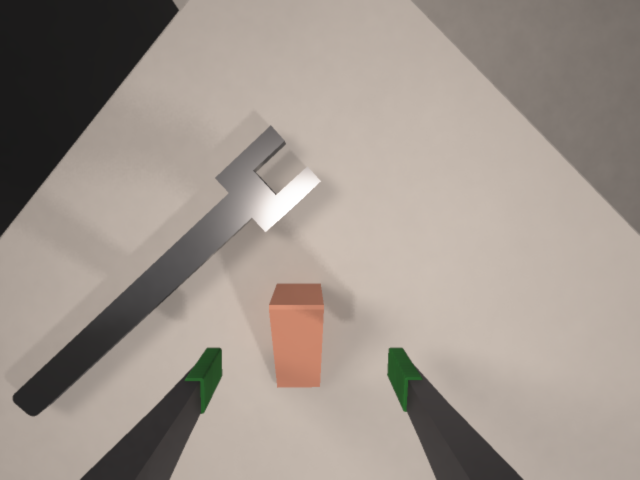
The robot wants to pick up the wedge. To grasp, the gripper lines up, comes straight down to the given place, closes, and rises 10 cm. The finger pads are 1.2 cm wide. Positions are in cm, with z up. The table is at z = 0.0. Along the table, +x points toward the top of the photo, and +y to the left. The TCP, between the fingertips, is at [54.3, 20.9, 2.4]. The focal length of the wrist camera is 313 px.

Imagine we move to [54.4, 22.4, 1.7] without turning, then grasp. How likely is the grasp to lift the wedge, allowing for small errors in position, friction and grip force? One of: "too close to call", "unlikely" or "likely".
too close to call

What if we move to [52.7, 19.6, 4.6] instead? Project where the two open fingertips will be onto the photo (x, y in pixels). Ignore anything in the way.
[240, 424] and [429, 422]

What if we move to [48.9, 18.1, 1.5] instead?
[283, 447] and [431, 445]
